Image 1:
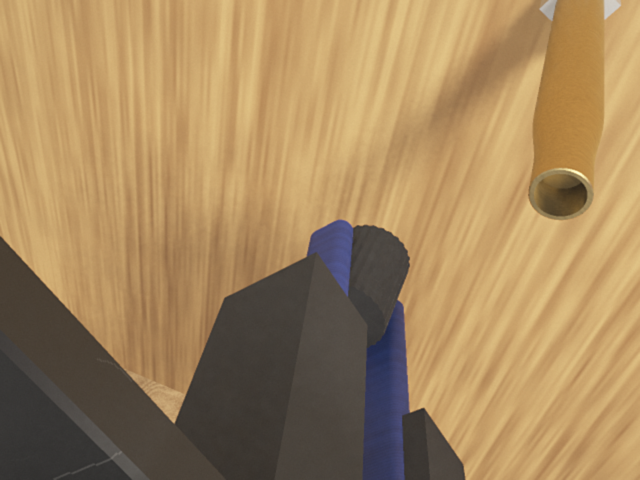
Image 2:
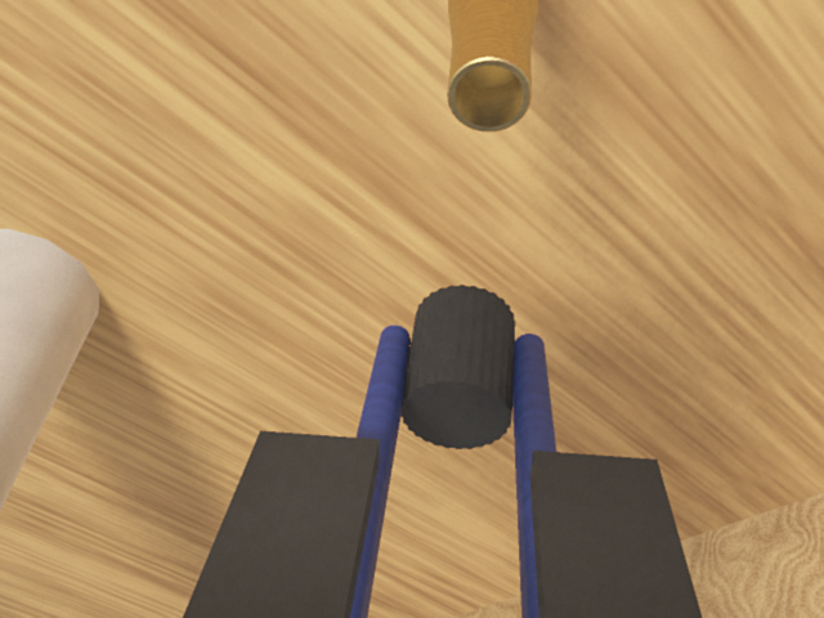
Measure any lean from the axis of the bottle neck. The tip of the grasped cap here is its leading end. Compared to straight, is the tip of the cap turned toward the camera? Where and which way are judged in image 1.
No

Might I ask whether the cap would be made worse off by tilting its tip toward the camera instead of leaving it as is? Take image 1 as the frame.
No

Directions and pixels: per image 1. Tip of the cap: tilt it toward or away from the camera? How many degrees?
Toward, 2°

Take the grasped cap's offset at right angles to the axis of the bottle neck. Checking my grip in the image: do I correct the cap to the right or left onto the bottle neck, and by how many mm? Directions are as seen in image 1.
Right, 32.7 mm

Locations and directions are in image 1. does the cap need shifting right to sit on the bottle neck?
yes

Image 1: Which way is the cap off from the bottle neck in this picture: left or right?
left

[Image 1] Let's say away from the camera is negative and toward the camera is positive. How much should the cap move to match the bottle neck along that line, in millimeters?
+25.2 mm

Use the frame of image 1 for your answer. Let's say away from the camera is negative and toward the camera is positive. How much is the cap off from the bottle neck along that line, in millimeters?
-25.2 mm

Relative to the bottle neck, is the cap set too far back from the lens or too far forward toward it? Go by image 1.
Too far back from the lens, 25.2 mm.
